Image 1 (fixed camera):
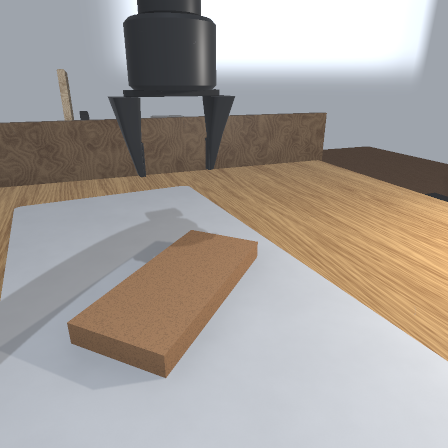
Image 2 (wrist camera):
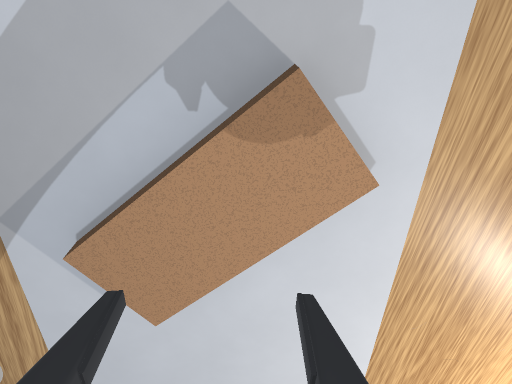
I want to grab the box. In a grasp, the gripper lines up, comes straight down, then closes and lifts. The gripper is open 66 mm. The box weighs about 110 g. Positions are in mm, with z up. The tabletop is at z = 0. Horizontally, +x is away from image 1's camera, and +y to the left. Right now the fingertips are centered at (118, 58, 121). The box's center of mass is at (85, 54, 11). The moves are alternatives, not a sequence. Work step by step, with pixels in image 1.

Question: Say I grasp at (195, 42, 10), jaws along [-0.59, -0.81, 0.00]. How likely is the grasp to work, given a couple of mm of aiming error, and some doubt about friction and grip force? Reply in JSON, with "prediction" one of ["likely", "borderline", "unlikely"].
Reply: Open fingertips: (181, 234) and (219, 246)
Their height above the table: 10 mm
Way in: a finger hits the box at (221, 237).
Answer: {"prediction": "unlikely"}

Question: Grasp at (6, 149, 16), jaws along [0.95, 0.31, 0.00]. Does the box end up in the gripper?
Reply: Open fingertips: (61, 305) and (52, 355)
Their height above the table: 16 mm
Way in: clear.
Between the pads: nothing. They close 5 mm to the side of it.
Answer: No.
